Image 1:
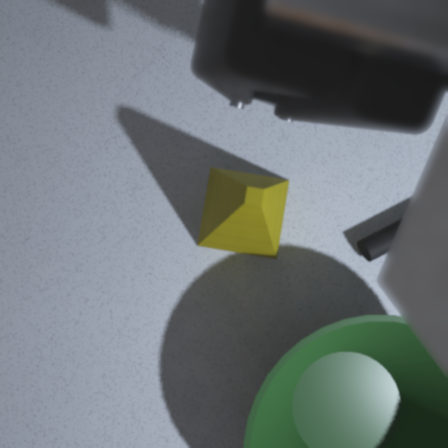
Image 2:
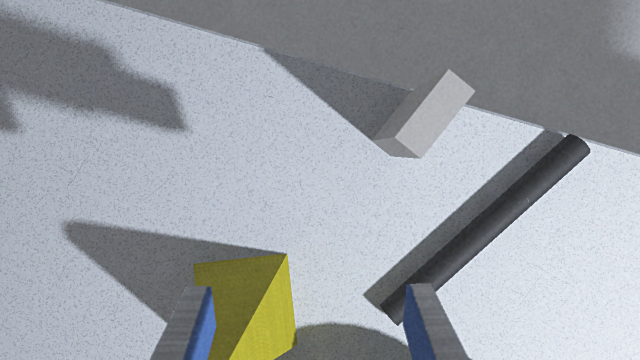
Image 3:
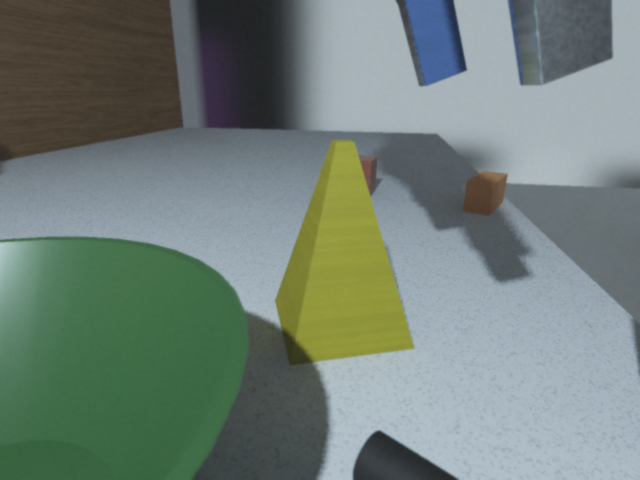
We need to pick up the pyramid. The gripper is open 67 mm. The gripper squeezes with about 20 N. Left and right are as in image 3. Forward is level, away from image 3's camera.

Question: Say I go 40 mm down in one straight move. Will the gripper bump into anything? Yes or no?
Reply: No
